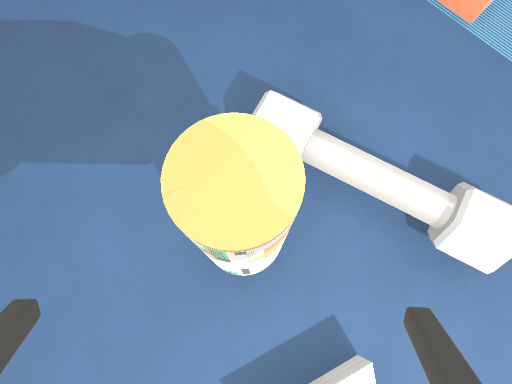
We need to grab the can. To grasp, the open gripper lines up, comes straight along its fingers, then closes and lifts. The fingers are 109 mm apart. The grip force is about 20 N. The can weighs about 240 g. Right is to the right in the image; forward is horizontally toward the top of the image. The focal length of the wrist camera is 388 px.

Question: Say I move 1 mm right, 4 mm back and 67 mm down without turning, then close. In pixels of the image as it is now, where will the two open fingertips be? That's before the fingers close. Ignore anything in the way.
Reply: [118, 314] and [354, 319]

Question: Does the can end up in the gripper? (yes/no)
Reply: no
